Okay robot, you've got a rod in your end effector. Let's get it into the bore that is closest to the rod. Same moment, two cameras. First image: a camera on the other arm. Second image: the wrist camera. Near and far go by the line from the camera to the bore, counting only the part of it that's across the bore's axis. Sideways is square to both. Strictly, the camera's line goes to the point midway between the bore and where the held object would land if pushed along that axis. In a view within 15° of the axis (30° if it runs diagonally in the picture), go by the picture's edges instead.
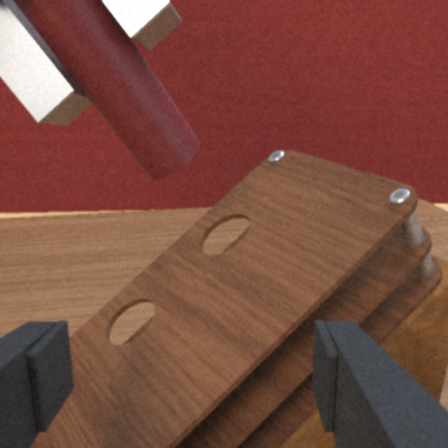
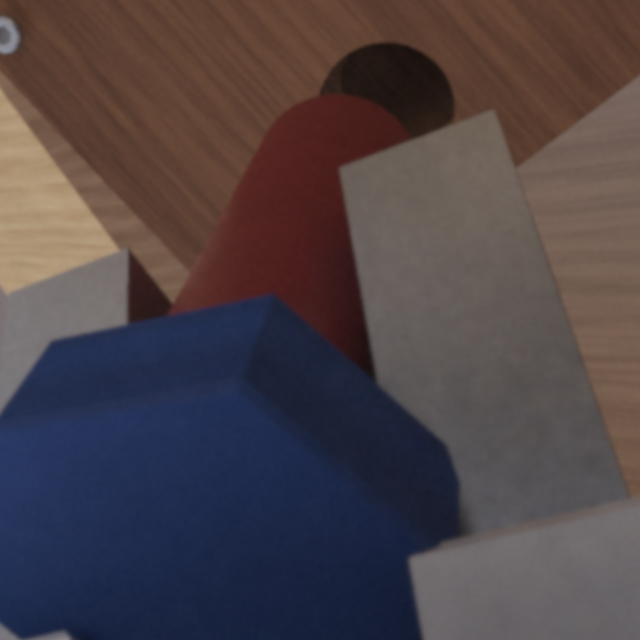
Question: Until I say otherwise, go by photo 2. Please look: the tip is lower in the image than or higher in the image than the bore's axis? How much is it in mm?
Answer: 1.2 mm higher

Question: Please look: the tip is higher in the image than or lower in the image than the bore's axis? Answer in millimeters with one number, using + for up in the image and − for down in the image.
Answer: 1.2

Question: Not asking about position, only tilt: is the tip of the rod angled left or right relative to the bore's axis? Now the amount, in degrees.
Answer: 4 deg left

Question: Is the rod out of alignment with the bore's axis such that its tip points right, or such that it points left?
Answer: Left

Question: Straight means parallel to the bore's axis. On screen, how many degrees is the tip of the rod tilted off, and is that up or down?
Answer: 3°, up

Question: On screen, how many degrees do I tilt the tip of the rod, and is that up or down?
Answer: 3°, down
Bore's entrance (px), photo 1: [224, 233]
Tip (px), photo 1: [174, 159]
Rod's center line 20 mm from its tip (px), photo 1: [132, 100]
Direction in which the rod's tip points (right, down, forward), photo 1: [0.51, 0.63, 0.58]
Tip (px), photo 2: [336, 172]
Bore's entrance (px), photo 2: [384, 110]
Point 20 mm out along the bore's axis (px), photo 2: [358, 152]
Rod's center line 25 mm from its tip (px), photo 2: [301, 273]
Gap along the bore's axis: 31.6 mm
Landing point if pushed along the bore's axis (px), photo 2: [382, 101]
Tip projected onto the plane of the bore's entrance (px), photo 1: [225, 236]

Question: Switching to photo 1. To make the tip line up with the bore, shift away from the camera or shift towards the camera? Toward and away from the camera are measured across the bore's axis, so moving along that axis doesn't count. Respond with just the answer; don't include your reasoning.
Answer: Away
